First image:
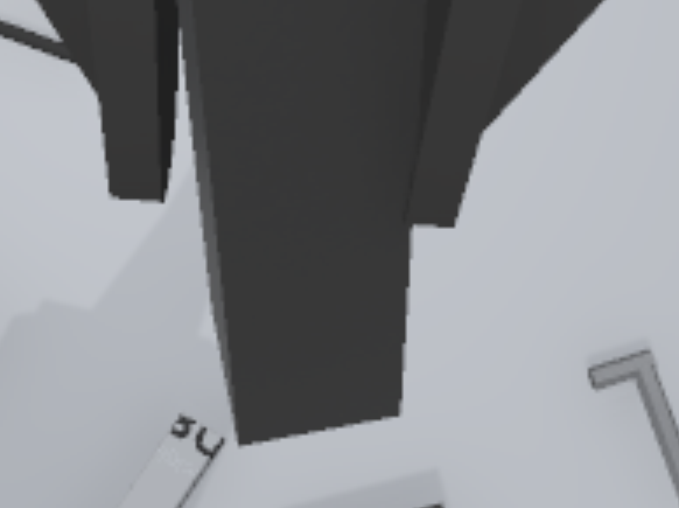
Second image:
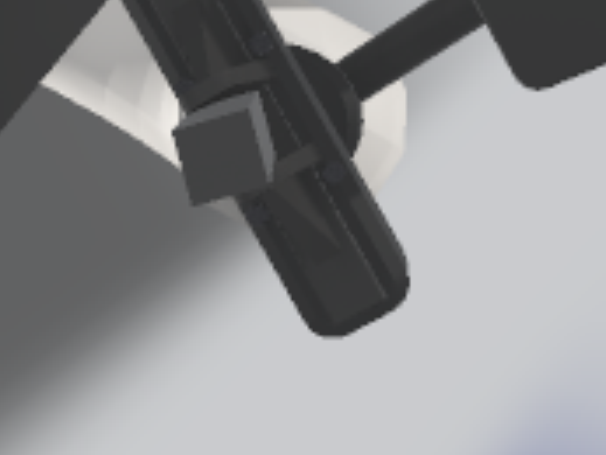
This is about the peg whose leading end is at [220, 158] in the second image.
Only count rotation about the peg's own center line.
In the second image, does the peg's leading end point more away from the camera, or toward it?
Toward
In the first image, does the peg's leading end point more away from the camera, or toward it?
Away
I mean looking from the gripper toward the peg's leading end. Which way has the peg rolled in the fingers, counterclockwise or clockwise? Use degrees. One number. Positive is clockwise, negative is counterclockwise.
-15
